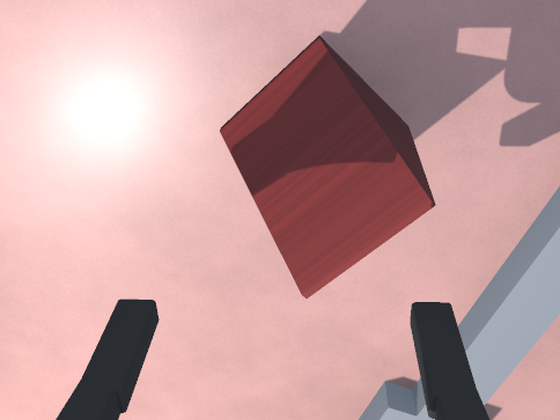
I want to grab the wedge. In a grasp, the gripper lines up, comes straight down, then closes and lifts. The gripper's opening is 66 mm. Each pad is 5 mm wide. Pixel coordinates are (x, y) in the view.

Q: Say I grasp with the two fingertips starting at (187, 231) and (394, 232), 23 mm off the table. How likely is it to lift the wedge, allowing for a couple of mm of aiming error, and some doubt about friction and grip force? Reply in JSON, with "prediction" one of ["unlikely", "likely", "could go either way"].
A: {"prediction": "unlikely"}
